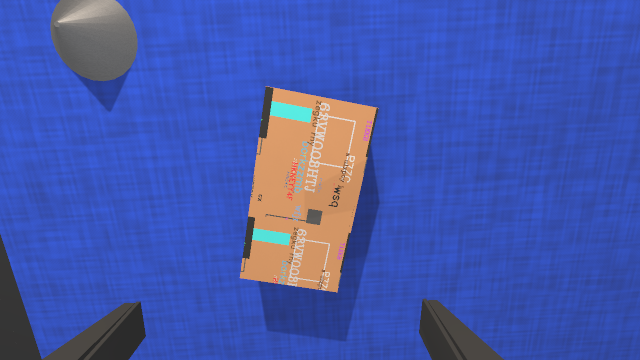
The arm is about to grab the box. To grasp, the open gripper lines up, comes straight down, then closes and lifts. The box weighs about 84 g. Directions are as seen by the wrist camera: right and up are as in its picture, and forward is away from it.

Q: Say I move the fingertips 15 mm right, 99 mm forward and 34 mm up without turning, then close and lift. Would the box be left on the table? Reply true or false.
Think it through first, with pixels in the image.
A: Open fingertips: [249, 203] and [393, 203]
Their height above the table: 16 mm
Way in: clear.
The fingers overlap it by 26 mm from their tips.
Width at the pads: 67 mm
Once gripped, the pads press on it about 5° from head-on.
Weight: about 84 g
Center of mass: [305, 189], 12 mm horizontally from the middle of where it's gripped
The pads can hold that.
Answer: false

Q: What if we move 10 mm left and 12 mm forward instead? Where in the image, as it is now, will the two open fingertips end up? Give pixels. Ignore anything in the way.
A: [137, 304] and [386, 301]

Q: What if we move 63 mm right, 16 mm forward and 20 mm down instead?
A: [314, 348] and [552, 344]

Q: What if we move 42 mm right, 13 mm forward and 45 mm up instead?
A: [264, 194] and [508, 195]

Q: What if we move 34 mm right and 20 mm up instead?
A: [237, 263] and [510, 261]
